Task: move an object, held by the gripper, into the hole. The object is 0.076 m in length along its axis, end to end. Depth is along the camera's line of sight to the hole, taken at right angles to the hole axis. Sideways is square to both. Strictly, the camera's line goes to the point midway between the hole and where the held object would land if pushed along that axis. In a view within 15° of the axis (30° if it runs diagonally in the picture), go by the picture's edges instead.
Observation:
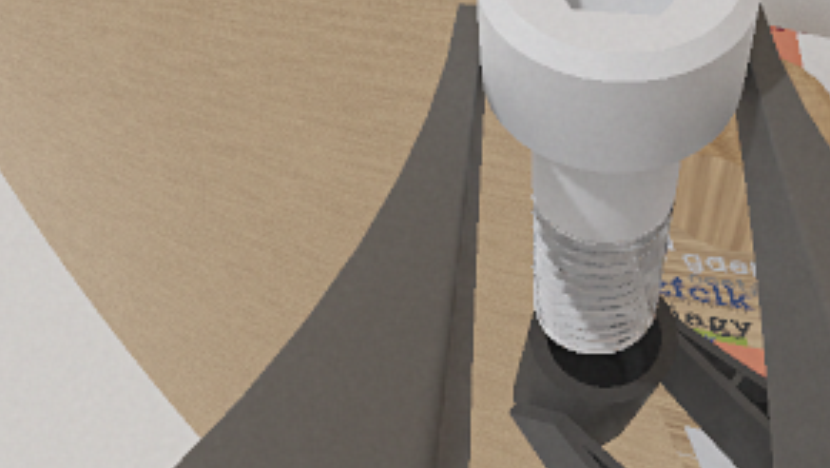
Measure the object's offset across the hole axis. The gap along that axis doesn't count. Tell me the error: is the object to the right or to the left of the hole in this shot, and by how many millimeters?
To the left, 3.6 millimeters
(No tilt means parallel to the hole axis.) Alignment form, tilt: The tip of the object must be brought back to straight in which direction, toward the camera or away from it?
The tip must be brought back 6° away from the camera.
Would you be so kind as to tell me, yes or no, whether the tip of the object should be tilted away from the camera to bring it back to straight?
Yes
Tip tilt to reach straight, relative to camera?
6° away from the camera.
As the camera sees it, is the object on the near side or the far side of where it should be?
the near side
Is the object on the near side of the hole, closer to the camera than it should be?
Yes
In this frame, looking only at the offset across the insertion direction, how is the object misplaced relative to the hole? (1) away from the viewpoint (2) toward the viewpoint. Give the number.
2
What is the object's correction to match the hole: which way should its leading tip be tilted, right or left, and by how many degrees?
Left, 8 degrees
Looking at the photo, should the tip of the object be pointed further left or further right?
It should be pointed further left.
